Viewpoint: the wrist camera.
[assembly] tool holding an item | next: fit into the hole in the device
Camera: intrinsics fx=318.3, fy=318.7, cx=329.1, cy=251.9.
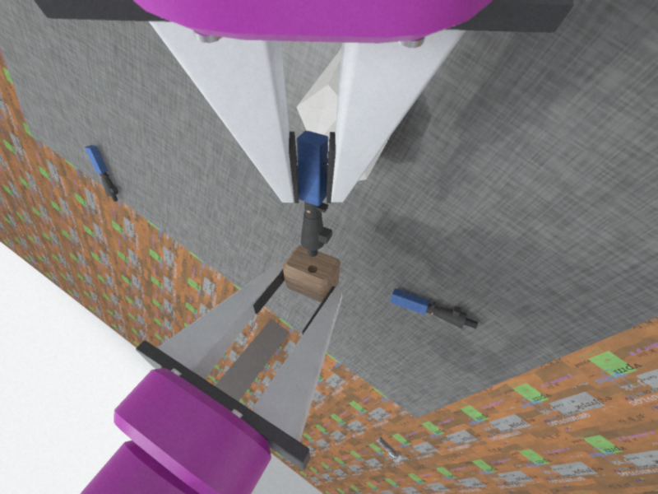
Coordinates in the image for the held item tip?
x=312, y=253
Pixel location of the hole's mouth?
x=312, y=269
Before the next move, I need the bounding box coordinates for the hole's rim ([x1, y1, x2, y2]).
[307, 265, 317, 273]
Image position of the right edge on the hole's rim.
x=317, y=269
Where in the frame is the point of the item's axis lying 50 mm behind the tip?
x=312, y=173
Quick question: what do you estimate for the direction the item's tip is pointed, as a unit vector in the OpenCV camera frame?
[-0.04, 0.67, 0.74]
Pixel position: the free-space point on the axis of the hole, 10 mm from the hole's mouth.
x=312, y=258
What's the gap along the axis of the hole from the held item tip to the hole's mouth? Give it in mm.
19.5 mm
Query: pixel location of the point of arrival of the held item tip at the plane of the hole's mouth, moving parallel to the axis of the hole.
x=313, y=275
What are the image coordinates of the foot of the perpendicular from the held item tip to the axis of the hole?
x=312, y=246
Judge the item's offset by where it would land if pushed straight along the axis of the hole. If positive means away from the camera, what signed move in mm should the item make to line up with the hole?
+4.7 mm
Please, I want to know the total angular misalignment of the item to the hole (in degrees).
0 degrees
